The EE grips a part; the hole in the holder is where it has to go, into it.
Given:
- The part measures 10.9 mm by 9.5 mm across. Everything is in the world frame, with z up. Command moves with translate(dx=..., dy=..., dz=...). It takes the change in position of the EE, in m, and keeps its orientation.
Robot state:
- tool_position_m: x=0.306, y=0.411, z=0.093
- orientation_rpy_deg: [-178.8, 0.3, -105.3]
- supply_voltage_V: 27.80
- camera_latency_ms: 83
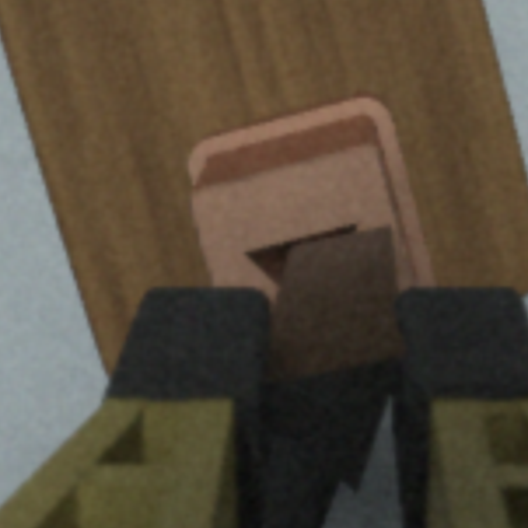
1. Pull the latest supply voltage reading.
27.80 V

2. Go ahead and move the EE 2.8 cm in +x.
translate(dx=0.028, dy=0.000, dz=0.000)
